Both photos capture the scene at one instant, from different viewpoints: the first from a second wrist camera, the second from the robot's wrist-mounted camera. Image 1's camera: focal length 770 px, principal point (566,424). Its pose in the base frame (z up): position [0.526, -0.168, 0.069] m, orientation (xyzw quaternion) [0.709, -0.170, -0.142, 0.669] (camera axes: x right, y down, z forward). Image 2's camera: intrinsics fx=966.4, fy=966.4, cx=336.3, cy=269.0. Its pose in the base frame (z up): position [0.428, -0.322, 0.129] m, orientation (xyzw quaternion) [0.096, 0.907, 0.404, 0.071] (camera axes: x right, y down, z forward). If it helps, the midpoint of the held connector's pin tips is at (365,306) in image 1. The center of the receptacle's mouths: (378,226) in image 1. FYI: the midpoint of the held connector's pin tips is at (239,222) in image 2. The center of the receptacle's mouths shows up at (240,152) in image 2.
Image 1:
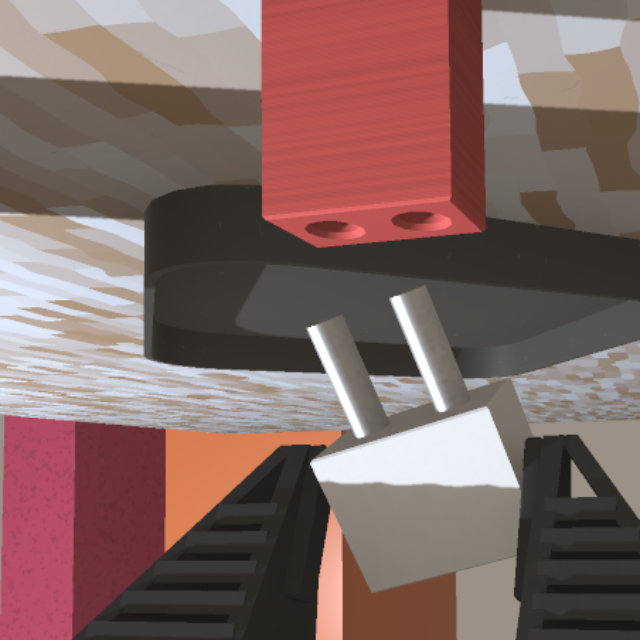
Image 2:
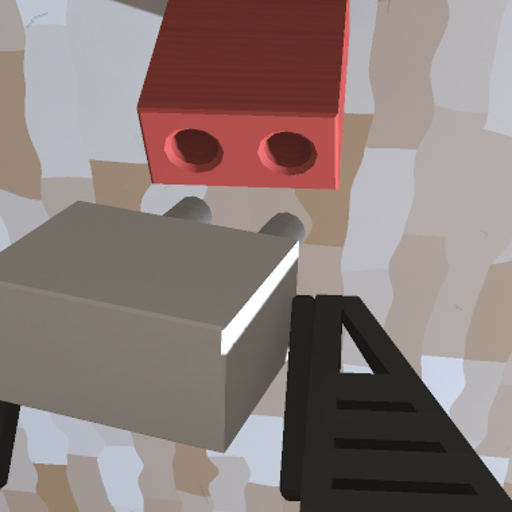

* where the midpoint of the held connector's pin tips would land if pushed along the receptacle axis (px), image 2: (249,162)
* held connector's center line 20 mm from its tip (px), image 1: (426,449)
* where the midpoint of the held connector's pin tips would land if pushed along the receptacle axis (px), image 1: (364,222)
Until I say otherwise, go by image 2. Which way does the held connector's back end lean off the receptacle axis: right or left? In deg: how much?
18° left
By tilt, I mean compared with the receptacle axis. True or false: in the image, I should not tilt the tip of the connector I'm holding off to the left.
False
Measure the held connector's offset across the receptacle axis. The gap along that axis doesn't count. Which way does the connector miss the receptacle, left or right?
right
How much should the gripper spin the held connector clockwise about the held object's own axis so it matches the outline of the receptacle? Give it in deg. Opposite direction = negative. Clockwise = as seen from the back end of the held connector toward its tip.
0
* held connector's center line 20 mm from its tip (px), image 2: (168,292)
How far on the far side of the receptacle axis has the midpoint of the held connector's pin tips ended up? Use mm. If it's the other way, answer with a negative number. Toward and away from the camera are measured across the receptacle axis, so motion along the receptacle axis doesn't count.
2
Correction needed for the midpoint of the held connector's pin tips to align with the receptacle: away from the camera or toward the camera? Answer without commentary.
toward
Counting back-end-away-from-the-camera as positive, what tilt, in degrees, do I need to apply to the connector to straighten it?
20 degrees
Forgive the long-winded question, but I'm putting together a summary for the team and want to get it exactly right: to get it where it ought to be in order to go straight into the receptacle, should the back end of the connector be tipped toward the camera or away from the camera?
Away
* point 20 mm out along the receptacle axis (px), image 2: (220,269)
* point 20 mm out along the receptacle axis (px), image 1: (379,380)
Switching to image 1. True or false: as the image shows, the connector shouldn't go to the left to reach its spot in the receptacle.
True
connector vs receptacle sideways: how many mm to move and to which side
2 mm, right
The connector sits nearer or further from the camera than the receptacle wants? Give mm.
Nearer, 1 mm.
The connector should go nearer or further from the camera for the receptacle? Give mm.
Further, 1 mm.
